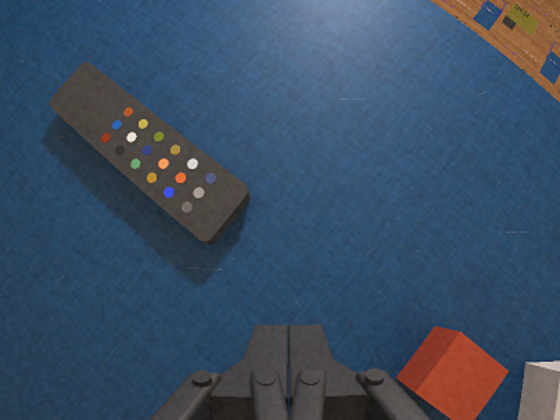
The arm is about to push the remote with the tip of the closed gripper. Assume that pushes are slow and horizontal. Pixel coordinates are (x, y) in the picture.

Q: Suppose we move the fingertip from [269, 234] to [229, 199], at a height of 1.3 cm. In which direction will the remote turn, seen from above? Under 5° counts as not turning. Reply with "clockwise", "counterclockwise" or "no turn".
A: no turn
